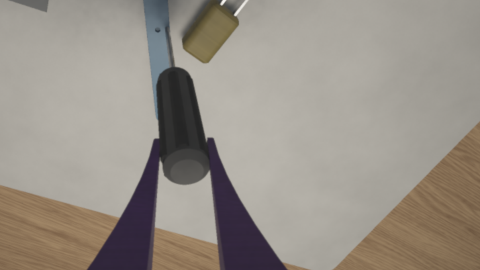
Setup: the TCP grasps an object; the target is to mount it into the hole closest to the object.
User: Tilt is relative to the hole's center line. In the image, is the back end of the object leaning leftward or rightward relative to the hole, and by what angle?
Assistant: Rightward, 3°
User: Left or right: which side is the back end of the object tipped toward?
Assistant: Right
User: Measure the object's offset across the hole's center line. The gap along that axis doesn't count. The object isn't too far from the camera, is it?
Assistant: No, it isn't.
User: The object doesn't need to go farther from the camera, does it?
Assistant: Yes, it does.
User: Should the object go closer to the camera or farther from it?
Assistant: Farther
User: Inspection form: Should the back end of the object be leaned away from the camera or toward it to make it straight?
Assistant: The back end should be leaned 3° toward the camera.
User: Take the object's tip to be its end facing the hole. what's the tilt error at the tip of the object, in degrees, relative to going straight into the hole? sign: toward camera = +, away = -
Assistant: +3°
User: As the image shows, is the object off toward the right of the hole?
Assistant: Yes
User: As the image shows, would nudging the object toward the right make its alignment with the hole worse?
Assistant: Yes
